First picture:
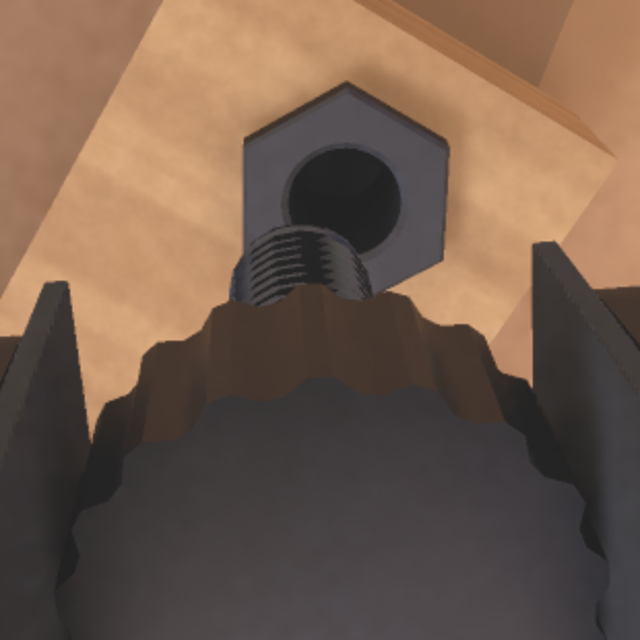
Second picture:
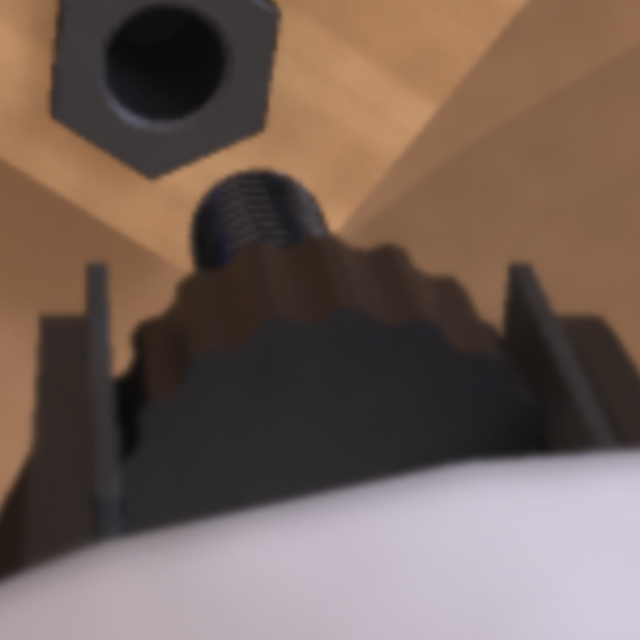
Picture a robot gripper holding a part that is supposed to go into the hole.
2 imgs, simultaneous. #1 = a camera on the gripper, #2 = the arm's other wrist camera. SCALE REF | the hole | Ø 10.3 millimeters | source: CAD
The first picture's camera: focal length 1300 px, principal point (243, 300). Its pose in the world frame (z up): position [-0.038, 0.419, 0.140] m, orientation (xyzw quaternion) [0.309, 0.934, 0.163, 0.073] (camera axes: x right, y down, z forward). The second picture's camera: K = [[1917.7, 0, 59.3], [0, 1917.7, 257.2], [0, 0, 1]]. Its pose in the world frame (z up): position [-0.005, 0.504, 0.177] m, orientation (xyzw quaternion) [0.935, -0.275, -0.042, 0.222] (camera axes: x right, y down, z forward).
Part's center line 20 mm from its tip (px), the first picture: (312, 420)
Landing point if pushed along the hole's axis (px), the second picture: (212, 92)
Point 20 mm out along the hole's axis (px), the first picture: (354, 279)

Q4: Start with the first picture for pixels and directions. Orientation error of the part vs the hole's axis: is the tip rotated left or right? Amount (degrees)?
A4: 1.6 degrees left

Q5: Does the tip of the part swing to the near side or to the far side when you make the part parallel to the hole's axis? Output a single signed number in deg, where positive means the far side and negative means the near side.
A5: 2.4

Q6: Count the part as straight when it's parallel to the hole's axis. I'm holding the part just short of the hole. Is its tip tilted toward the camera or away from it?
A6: Toward the camera.
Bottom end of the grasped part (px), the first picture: (299, 287)

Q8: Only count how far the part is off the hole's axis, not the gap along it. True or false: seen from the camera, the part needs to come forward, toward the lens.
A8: False
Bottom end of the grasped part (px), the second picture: (255, 229)
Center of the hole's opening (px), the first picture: (344, 205)
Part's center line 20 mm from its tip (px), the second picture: (290, 353)
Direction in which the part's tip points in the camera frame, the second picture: [-0.01, -0.40, 0.92]
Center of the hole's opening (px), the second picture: (165, 67)
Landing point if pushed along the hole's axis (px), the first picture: (298, 184)
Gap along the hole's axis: 27.3 mm
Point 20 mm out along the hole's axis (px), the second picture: (190, 161)

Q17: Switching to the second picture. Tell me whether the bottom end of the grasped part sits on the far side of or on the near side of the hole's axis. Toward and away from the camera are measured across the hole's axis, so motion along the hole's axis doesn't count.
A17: Far side

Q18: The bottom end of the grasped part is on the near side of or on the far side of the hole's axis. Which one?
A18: Far side

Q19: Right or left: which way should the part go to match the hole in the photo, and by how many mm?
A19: Left, 3.2 mm

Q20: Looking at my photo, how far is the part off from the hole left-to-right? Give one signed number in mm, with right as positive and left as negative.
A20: +3.2 mm
